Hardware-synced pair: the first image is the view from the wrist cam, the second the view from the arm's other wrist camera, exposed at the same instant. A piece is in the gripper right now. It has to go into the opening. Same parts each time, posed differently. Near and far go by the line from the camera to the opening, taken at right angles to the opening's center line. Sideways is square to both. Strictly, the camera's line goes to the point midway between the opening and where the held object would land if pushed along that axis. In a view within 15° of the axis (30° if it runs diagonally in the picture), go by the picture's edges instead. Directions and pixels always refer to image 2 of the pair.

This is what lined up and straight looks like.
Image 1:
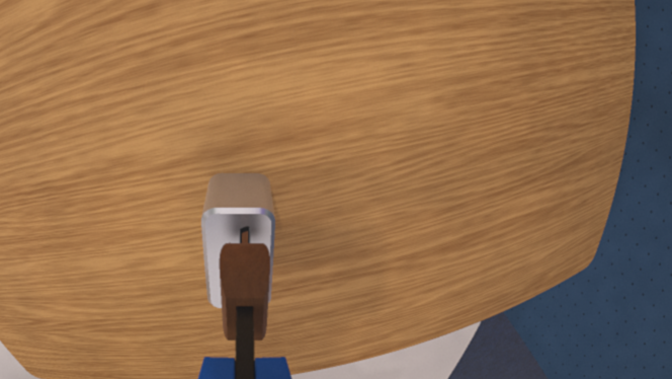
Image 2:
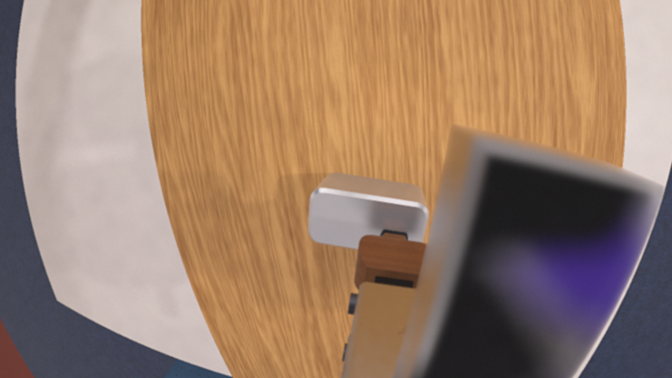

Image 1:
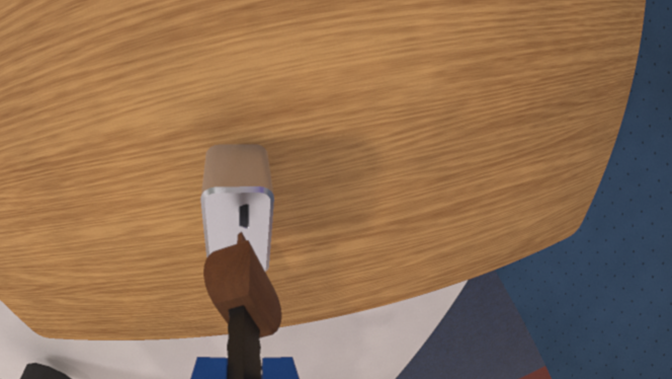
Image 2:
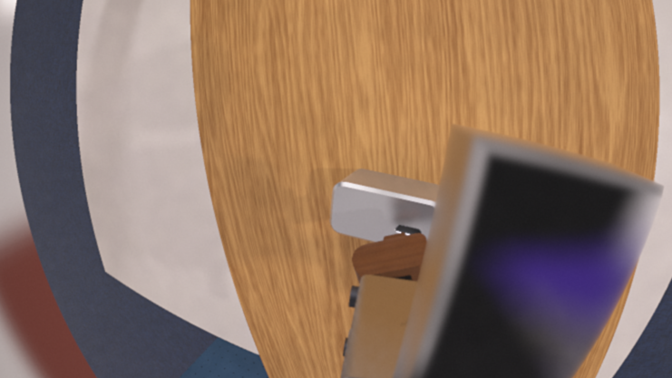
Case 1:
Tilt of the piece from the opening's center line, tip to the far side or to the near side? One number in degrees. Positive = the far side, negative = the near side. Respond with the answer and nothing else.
4
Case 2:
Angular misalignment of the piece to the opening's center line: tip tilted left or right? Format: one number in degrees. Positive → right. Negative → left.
-10
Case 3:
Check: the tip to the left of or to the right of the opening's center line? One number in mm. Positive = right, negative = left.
-5.2
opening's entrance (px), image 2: [408, 230]

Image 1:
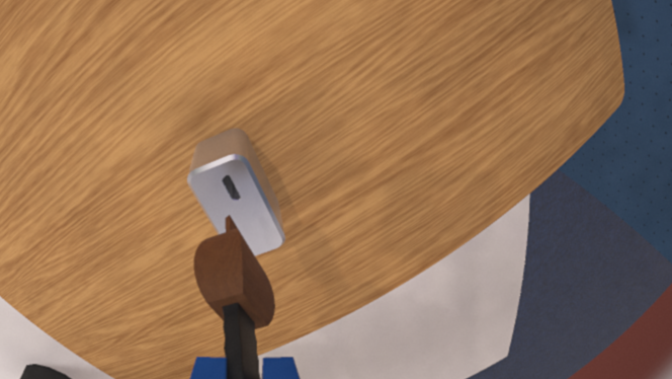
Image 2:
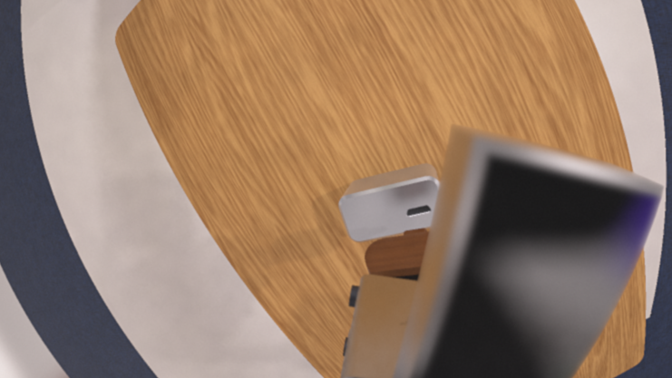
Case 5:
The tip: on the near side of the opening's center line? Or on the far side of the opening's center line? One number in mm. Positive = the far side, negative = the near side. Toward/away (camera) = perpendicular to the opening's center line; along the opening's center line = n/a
0.6
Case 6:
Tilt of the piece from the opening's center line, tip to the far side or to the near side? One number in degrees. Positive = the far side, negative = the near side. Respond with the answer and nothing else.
-1
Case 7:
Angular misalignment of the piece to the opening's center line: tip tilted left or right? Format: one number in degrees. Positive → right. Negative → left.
6
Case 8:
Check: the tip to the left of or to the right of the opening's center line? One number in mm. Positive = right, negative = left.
-1.9
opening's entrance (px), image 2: [418, 210]
